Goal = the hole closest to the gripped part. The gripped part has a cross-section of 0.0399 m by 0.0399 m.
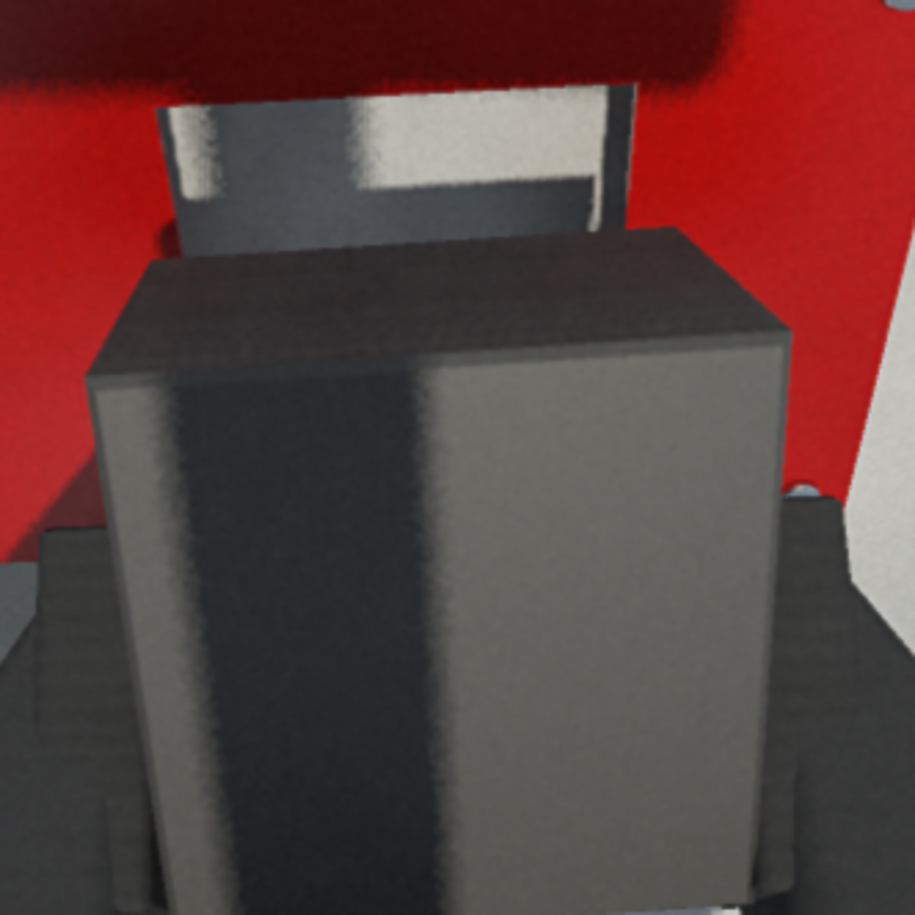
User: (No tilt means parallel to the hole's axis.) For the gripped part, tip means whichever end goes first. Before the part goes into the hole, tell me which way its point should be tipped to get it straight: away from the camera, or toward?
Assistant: Toward
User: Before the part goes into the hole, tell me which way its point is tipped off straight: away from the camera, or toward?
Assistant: Away
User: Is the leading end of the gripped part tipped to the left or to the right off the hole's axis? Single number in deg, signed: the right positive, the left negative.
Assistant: -2
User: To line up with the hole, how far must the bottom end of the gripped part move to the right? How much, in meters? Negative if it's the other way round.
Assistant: -0.001
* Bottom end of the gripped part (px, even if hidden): (425, 487)
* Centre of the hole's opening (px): (405, 301)
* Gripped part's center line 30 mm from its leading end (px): (450, 651)
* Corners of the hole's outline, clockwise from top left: (153, 108), (637, 83), (607, 457), (221, 473)
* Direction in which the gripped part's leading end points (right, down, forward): [-0.04, -0.45, 0.89]
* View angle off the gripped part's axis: 21 degrees
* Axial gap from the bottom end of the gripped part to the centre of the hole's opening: 0.026 m
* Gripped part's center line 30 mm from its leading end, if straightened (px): (434, 779)
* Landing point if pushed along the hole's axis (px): (419, 302)
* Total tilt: 21 degrees
